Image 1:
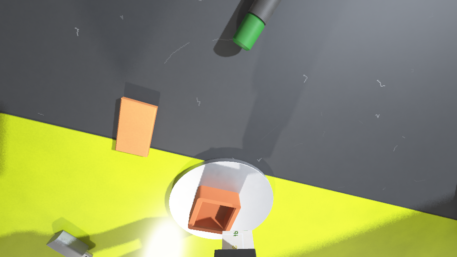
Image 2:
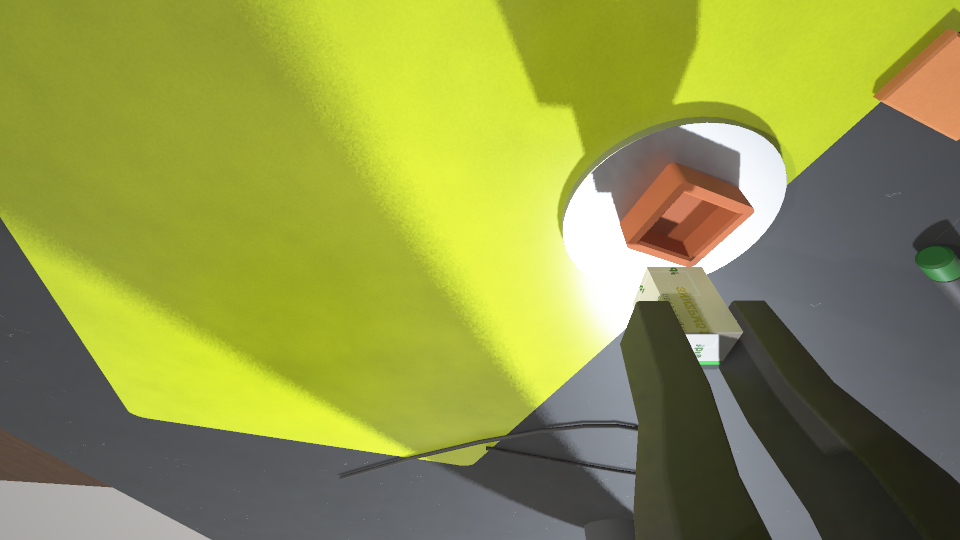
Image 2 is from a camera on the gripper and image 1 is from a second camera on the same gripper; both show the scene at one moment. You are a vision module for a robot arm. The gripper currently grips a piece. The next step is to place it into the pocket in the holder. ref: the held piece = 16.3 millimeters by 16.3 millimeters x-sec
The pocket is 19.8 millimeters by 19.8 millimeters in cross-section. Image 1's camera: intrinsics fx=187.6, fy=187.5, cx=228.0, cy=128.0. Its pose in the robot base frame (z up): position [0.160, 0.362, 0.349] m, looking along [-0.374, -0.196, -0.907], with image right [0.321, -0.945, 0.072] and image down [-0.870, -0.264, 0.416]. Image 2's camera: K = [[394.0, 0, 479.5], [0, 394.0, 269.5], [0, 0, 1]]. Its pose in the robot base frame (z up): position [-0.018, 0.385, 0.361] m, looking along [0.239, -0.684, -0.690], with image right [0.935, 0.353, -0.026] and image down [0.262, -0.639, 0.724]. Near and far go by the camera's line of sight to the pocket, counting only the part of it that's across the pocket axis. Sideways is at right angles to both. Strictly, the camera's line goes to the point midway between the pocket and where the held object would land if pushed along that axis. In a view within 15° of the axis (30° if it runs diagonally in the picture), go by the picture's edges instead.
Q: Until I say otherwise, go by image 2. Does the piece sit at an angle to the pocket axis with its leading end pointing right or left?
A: left
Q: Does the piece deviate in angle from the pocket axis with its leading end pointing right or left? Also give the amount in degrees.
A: 4° left
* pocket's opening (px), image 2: x=687, y=229
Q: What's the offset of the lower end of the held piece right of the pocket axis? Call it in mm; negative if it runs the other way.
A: -12.2
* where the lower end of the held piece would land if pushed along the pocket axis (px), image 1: x=235, y=222
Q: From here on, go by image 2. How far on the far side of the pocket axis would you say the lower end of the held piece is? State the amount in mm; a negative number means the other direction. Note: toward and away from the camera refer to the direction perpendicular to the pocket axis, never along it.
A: +7.5
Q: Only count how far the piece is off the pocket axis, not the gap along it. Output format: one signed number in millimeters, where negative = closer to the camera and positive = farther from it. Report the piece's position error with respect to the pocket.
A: 7.5
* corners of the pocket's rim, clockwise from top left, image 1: x=202, y=202, x=234, y=208, x=224, y=230, x=193, y=225
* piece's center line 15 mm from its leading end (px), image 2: x=684, y=323
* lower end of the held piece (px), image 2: x=665, y=285
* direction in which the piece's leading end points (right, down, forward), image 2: [-0.01, -0.67, 0.74]
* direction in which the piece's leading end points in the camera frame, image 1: [0.00, -0.39, 0.92]
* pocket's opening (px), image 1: x=213, y=217
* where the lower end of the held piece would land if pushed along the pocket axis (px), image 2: x=654, y=259
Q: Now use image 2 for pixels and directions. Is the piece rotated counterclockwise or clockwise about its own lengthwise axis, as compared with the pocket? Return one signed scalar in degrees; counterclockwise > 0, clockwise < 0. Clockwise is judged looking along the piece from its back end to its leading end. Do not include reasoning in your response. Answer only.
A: +21
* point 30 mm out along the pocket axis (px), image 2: x=727, y=306
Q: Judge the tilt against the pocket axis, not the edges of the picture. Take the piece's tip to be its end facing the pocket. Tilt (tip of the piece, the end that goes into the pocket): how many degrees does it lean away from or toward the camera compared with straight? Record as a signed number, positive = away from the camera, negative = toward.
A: 2°
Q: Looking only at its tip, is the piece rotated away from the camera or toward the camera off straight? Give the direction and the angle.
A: Away from the camera, 2°
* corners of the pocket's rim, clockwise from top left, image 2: x=684, y=194, x=738, y=214, x=690, y=259, x=640, y=242
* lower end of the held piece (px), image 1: x=237, y=240
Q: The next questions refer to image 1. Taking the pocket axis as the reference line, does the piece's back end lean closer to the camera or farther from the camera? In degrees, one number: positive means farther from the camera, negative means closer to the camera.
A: -2
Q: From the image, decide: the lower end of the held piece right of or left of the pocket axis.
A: right
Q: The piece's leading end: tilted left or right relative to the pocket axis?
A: right
